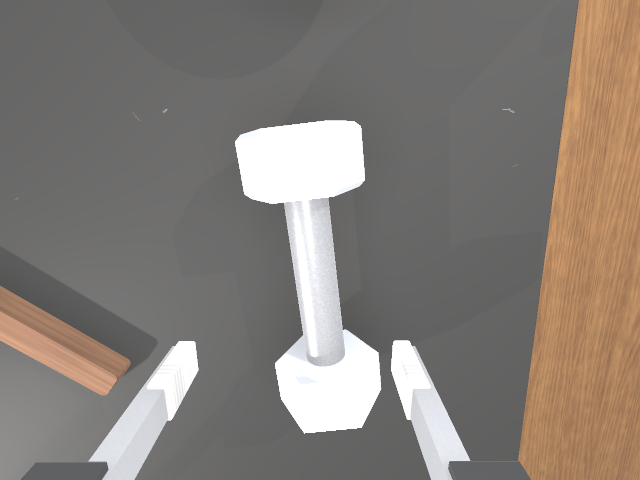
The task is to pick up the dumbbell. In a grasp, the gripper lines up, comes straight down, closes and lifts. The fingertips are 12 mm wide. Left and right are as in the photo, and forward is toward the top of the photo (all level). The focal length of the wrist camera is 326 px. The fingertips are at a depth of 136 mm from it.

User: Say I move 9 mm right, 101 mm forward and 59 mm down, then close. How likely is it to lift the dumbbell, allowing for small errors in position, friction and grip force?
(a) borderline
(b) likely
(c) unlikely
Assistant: c
